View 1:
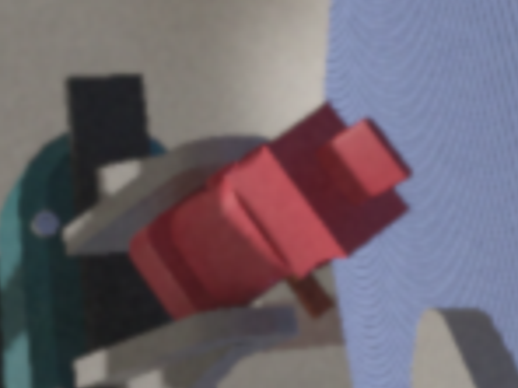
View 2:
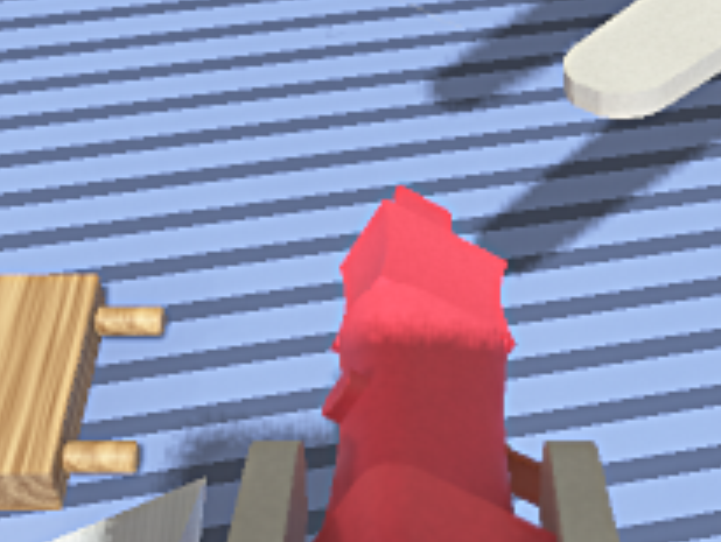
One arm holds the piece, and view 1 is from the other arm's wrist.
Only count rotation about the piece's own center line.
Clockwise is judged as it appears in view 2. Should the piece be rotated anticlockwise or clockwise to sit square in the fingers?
Anticlockwise
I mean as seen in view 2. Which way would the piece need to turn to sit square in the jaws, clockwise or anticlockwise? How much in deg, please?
Anticlockwise, 31°
